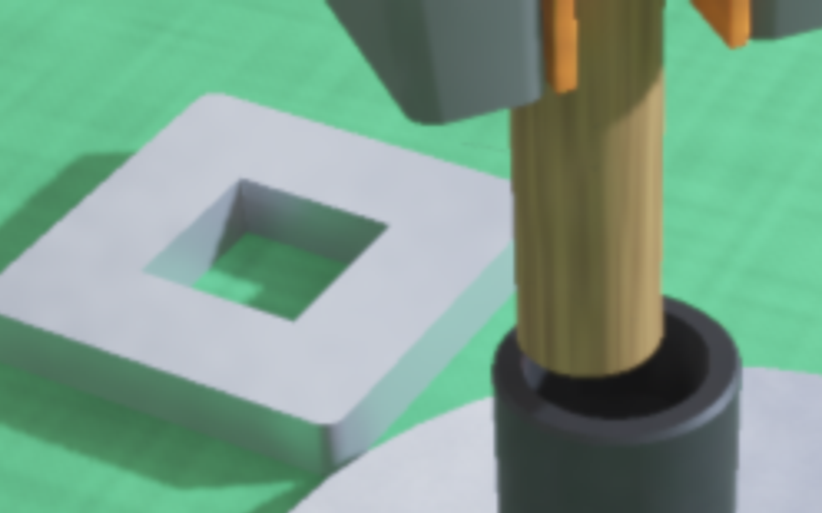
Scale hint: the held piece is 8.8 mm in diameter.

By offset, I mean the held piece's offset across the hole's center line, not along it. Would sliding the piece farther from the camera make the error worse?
No
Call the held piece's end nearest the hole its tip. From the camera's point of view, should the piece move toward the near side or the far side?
Toward the far side.
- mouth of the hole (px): [616, 360]
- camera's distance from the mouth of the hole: 17.2 cm
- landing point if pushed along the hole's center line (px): [589, 368]
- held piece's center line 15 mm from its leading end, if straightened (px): [586, 112]
